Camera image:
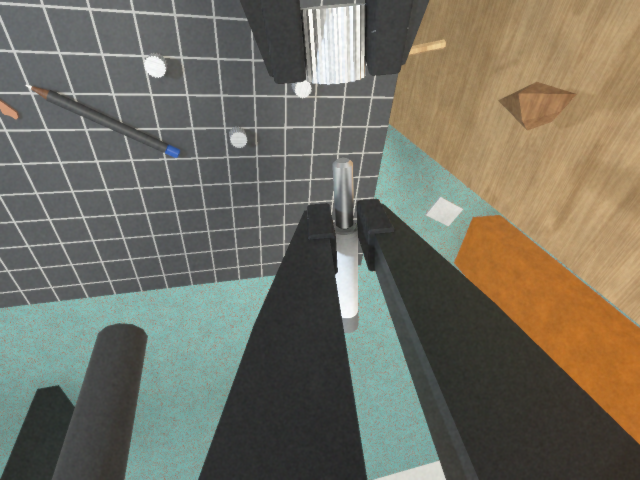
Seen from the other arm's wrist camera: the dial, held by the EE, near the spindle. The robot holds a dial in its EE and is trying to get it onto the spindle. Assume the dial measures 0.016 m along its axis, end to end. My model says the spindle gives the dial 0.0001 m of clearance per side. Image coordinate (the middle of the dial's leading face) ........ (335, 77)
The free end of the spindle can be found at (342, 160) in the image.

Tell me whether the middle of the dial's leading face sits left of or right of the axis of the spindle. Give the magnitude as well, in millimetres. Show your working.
Leading end at (335, 77), spindle at (342, 160)
Gap along the axis ≈ 24.7 mm
Pushed straight on, it lands at (338, 160)
Its miss has a component of 4.1 px left
Scale that way ≈ 3.08 px/mm
Offset = 4.1 / 3.08 = 1.3 mm
So: left, 1.3 mm
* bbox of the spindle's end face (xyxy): [335, 157, 349, 163]
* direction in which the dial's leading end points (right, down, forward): [0.07, 0.79, 0.61]
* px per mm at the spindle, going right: 3.1
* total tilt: 0°
